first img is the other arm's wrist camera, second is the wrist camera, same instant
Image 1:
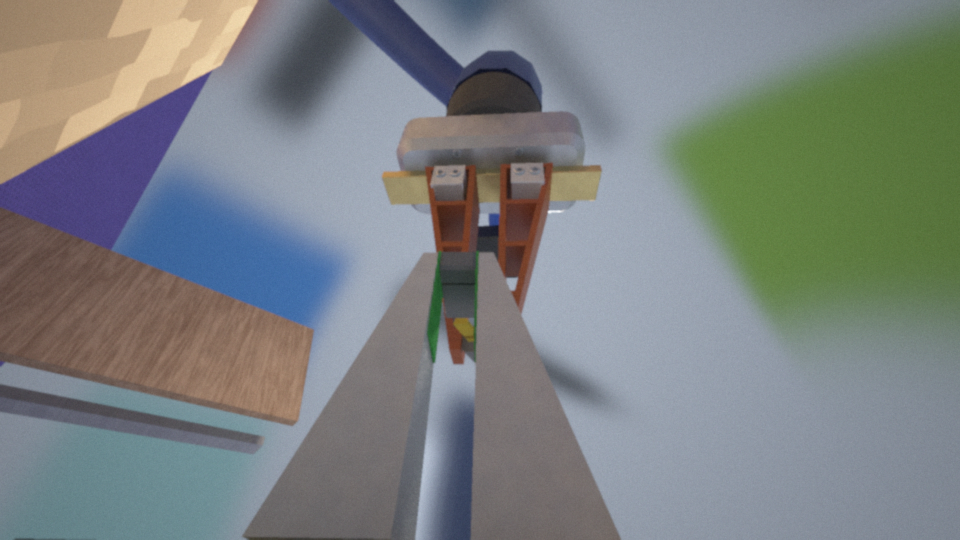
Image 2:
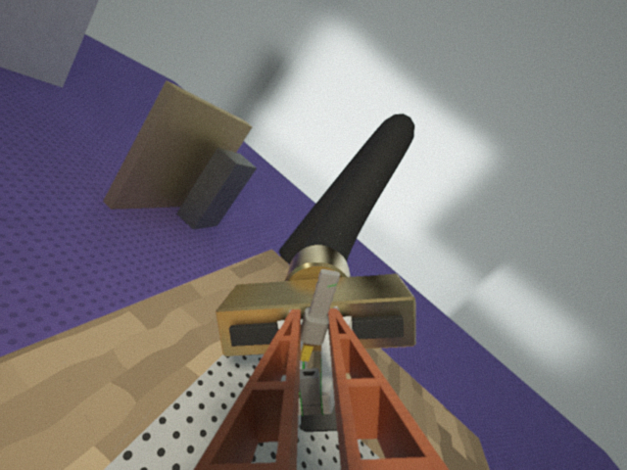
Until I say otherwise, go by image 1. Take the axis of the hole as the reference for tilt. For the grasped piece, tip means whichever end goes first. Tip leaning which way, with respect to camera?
Toward the camera.

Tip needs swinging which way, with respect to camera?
Away from the camera.

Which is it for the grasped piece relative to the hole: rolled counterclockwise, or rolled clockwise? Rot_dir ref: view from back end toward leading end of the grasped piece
Counterclockwise

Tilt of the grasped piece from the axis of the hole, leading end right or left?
Left

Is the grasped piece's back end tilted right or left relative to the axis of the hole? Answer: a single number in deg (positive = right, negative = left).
+19

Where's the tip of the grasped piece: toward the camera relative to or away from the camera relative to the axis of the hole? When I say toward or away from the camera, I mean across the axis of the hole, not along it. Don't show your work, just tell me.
Away

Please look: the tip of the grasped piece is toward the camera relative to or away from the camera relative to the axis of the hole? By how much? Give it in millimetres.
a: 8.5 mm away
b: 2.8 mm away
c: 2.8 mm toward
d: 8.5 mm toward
b
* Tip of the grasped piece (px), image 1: (460, 320)
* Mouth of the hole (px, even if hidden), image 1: (461, 308)
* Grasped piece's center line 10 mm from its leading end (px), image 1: (470, 332)
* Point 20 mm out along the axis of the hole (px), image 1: (464, 341)
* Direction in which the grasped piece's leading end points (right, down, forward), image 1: [-0.33, -0.56, -0.76]
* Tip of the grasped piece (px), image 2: (304, 359)
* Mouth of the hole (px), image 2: (308, 373)
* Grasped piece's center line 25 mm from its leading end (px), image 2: (316, 320)
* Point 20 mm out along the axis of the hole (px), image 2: (305, 340)
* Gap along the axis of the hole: 10.8 mm
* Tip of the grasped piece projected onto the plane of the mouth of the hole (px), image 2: (306, 377)
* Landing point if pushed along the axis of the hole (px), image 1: (458, 302)

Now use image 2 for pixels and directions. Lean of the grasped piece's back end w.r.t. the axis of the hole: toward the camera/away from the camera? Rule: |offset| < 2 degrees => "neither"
Toward
